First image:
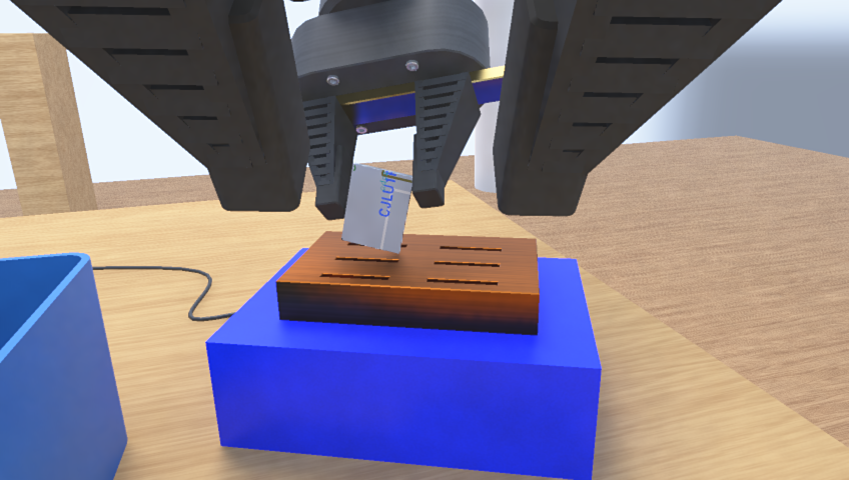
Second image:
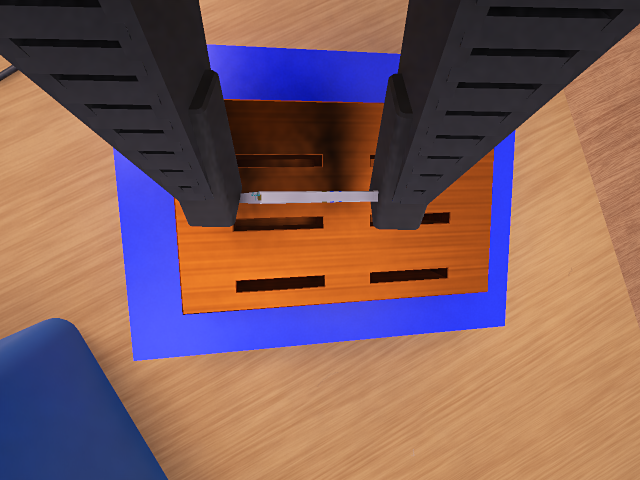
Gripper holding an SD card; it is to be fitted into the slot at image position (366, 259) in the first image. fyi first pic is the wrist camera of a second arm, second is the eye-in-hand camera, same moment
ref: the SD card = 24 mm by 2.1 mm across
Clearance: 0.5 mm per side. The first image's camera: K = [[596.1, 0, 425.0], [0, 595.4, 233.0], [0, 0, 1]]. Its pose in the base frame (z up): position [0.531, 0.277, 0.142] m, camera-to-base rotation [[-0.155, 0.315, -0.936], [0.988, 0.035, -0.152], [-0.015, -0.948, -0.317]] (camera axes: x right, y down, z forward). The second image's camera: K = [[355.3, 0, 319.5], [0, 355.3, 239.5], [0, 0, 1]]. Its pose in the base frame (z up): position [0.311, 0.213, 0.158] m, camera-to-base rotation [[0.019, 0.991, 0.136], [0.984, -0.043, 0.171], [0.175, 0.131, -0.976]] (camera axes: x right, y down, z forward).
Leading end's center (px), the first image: (370, 246)
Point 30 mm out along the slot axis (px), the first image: (362, 184)
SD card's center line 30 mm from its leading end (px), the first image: (382, 174)
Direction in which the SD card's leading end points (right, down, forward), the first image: [-0.19, 0.93, 0.33]
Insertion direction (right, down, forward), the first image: [0.02, 0.95, 0.32]
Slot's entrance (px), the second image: (279, 223)
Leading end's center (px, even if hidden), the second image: (278, 197)
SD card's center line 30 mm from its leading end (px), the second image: (320, 196)
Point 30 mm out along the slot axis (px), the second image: (288, 237)
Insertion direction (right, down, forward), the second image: [-0.18, -0.13, 0.98]
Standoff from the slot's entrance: 2.9 mm
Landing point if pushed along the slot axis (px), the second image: (278, 197)
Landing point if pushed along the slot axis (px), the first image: (370, 253)
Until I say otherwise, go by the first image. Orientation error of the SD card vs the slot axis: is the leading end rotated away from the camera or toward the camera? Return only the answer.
Away
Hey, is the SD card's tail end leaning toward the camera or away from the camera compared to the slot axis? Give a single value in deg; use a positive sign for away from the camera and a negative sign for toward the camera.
-2
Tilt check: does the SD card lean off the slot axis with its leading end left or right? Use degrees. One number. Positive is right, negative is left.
-12
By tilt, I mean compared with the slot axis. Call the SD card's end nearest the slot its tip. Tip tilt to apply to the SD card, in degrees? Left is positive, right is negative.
-12°
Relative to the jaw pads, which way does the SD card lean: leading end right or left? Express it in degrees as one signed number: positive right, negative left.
-21
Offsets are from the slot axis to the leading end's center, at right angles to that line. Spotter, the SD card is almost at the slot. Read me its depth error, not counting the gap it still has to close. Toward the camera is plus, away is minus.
-7.1 mm
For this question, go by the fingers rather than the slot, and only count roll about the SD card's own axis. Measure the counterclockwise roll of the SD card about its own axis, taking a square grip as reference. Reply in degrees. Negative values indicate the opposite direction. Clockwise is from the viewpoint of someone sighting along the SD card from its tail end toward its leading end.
+2
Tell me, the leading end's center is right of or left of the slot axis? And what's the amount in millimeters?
Right, 1.8 mm
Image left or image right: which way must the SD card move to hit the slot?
Image left
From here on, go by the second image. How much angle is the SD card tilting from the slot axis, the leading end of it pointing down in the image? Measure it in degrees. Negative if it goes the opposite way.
+1
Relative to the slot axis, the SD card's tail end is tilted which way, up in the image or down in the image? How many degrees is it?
Up, 1 degree
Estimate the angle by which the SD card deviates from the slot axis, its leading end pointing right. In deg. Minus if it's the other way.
-12
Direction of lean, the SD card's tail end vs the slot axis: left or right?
Right
